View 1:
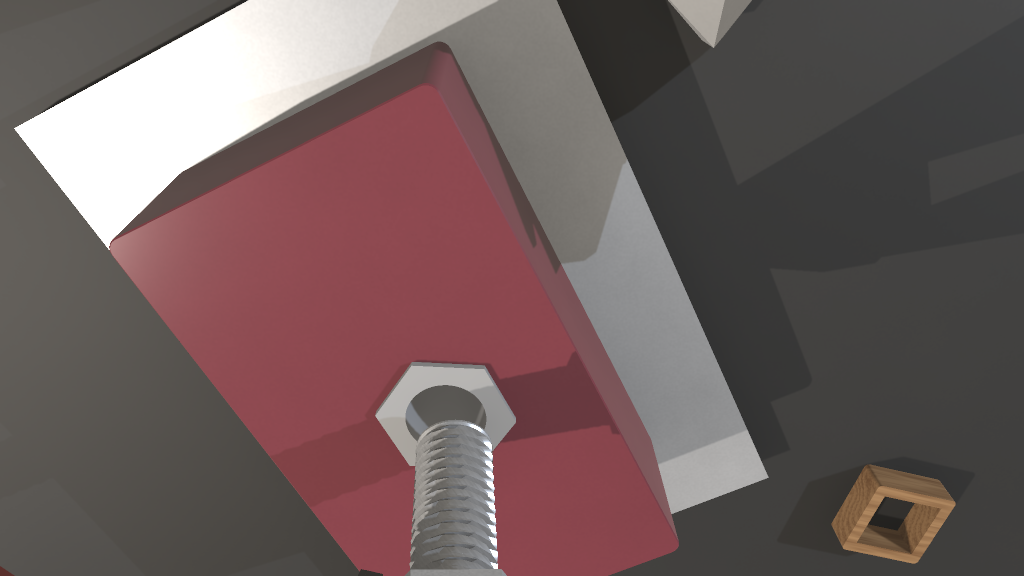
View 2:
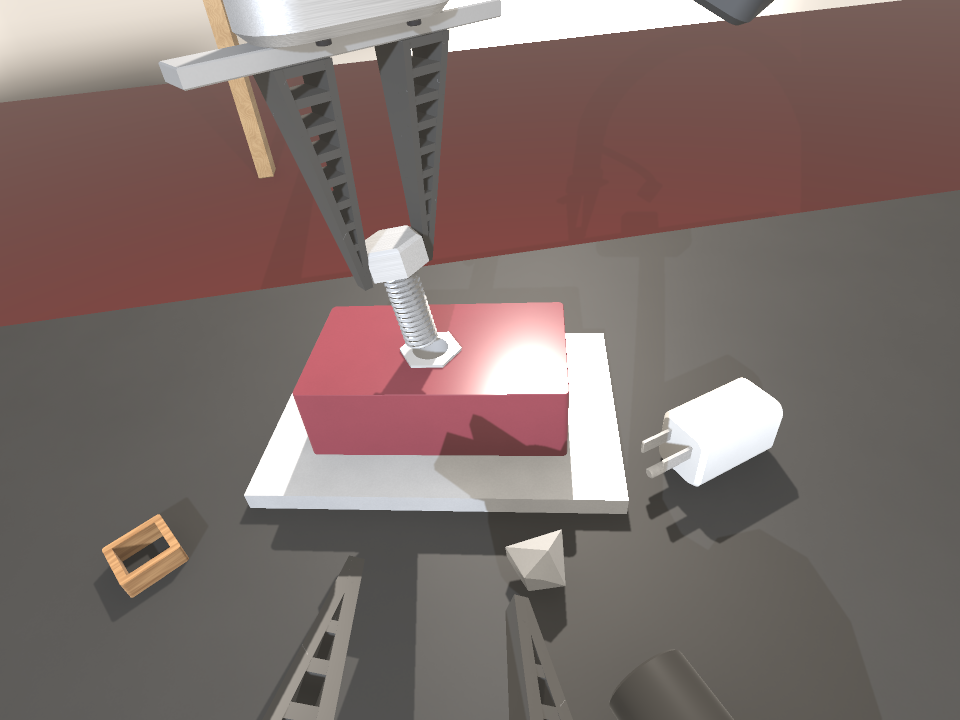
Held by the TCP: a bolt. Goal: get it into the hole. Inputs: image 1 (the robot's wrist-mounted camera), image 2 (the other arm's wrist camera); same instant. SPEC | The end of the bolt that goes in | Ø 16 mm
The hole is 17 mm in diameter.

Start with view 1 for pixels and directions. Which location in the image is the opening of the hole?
(445, 419)
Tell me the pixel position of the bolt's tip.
(454, 445)
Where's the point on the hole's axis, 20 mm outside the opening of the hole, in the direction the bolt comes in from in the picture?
(440, 482)
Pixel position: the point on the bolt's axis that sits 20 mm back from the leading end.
(454, 524)
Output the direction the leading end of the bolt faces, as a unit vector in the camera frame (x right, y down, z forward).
[-0.06, -0.58, 0.81]
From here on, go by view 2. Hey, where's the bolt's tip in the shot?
(422, 339)
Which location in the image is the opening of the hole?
(430, 348)
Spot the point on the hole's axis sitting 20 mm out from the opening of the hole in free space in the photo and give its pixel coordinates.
(424, 312)
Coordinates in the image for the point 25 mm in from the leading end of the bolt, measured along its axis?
(406, 293)
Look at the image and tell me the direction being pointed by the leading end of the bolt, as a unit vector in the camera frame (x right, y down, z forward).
[0.22, 0.79, 0.58]
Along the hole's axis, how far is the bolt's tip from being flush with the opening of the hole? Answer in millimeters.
5.7 mm
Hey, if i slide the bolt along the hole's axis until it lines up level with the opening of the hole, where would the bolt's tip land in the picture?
(423, 348)
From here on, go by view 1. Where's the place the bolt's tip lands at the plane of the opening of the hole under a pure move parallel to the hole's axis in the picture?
(455, 428)
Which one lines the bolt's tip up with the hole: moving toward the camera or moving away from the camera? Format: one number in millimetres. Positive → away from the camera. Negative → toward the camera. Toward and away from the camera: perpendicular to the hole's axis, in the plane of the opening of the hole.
-2.3
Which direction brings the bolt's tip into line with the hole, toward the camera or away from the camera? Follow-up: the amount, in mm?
Toward, 2.3 mm
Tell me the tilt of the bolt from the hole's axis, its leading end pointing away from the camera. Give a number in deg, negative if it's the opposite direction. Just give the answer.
-9
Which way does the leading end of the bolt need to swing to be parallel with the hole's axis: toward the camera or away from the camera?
Away
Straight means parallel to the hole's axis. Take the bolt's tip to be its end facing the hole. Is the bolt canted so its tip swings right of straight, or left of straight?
Left
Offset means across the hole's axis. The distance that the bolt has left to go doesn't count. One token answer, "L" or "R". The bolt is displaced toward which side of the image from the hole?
R
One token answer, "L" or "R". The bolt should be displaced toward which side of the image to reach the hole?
L
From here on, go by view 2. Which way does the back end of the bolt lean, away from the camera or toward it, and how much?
Away from the camera, 4 degrees.
